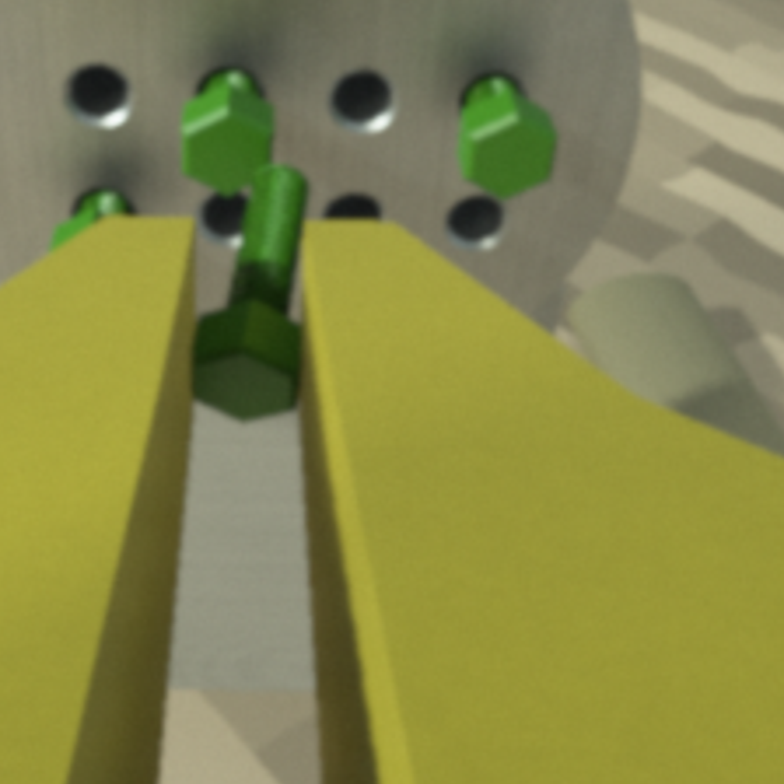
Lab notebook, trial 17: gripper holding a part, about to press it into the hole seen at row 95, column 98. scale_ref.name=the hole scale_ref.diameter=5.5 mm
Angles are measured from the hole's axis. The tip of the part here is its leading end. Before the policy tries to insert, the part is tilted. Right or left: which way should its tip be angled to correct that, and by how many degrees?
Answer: Left, 7 degrees

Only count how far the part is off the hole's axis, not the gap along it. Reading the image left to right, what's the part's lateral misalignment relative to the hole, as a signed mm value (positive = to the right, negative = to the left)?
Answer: +16.8 mm

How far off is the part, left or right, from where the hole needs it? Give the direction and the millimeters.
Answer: 16.8 mm right

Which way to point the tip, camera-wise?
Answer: Away from the camera.

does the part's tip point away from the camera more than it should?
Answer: no
